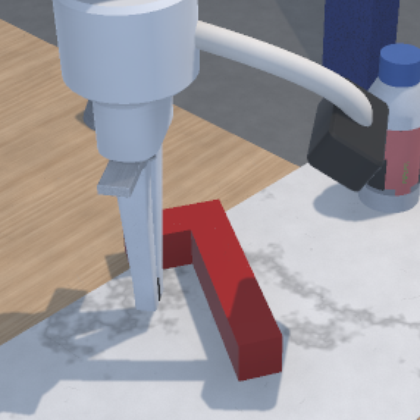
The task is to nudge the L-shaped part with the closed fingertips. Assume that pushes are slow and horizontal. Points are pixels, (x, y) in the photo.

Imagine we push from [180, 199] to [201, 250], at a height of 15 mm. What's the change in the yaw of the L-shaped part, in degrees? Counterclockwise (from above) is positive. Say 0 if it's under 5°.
0
